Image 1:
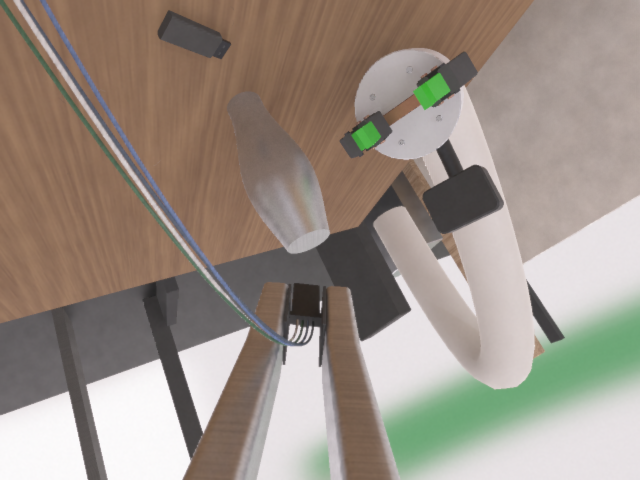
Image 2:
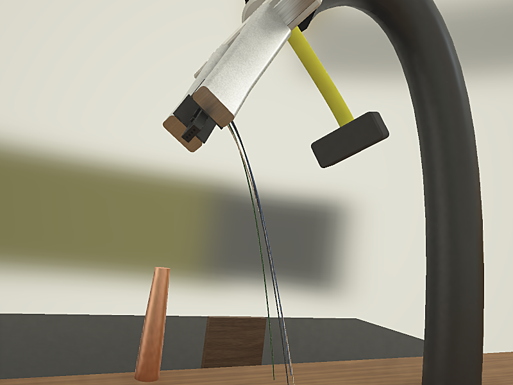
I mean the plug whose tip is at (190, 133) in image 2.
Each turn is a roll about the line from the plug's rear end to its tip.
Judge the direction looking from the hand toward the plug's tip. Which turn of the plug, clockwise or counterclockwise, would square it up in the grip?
counterclockwise
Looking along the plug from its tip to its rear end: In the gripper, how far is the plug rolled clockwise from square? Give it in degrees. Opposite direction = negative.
-4.4
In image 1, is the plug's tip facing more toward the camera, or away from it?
away
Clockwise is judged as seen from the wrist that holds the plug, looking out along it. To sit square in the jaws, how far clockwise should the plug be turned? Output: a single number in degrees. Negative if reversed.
-4.4
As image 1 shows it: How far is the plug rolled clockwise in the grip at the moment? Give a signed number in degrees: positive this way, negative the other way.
+4.4
